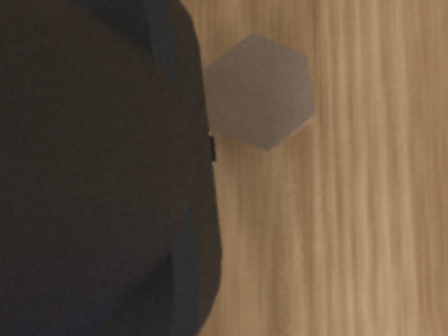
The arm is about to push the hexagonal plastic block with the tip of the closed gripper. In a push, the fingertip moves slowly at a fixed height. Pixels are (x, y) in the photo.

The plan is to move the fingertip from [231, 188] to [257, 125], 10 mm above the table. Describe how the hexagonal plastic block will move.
It slides along with almost no turn.

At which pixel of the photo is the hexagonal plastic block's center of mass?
[264, 96]
